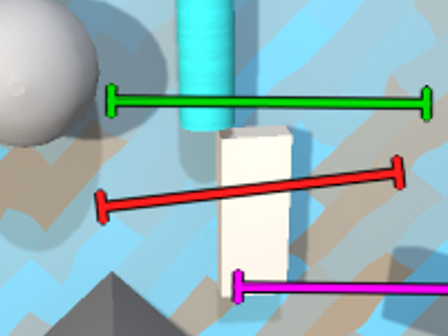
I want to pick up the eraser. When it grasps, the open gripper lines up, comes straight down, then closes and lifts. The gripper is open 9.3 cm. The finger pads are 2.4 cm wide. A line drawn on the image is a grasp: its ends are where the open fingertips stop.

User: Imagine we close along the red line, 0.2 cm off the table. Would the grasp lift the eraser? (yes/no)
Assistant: yes
